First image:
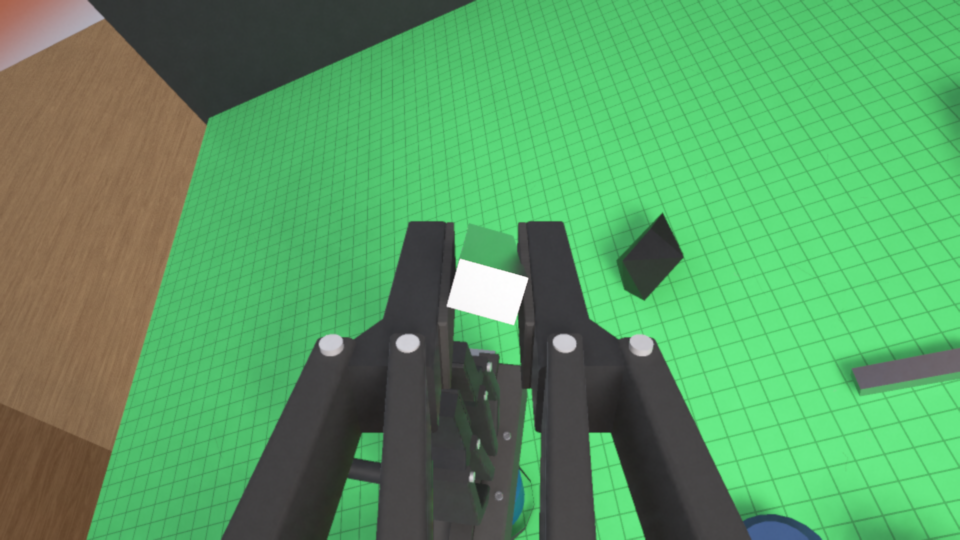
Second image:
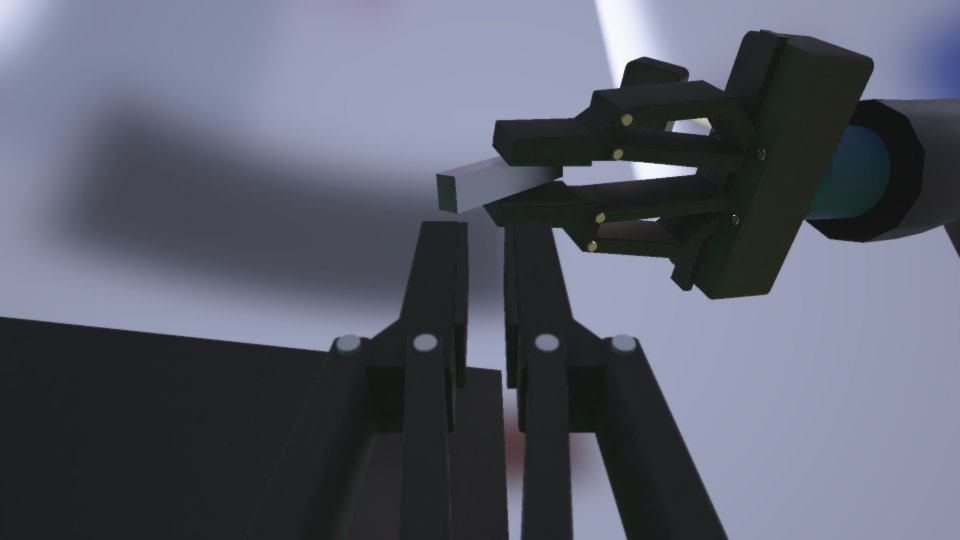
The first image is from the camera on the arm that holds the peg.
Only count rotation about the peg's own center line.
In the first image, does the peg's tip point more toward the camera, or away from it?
Away
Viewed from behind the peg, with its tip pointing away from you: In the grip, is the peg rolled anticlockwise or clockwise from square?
Clockwise
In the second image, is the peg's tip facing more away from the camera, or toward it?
Toward
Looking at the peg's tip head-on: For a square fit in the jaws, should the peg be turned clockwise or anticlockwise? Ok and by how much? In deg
Clockwise, 16 degrees
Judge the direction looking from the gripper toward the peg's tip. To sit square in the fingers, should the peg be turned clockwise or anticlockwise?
Anticlockwise
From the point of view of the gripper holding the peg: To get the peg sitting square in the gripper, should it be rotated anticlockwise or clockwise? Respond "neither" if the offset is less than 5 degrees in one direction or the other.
Anticlockwise
